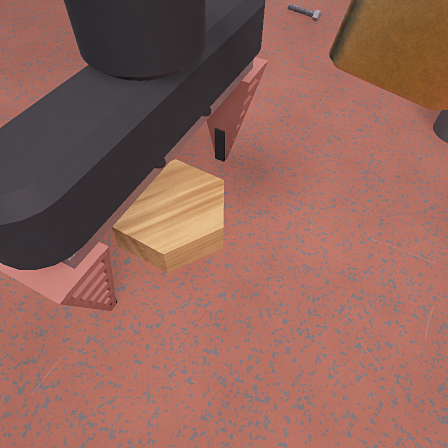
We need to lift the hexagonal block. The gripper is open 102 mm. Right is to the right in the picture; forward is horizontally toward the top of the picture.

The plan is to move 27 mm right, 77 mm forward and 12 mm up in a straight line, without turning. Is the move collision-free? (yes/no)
no
